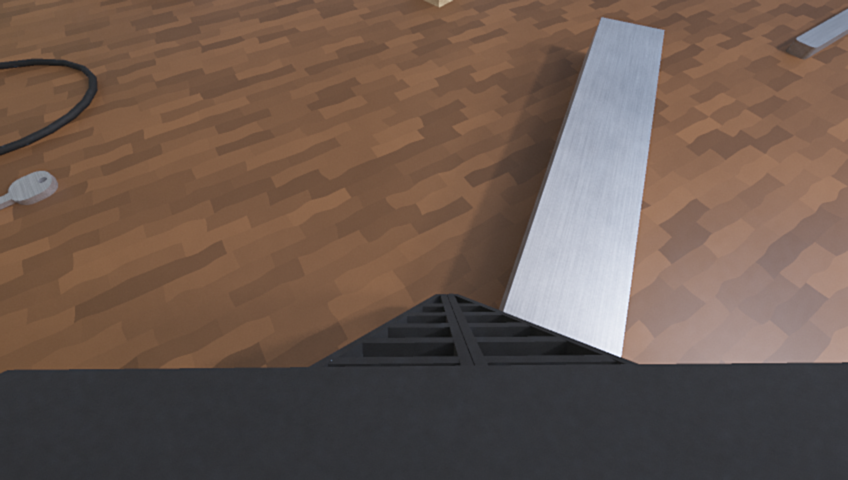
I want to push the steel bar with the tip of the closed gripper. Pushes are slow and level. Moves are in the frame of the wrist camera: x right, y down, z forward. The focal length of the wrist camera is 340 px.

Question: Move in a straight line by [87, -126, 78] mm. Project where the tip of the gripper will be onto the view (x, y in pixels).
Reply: [579, 74]

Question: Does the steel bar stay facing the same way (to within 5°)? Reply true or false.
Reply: true
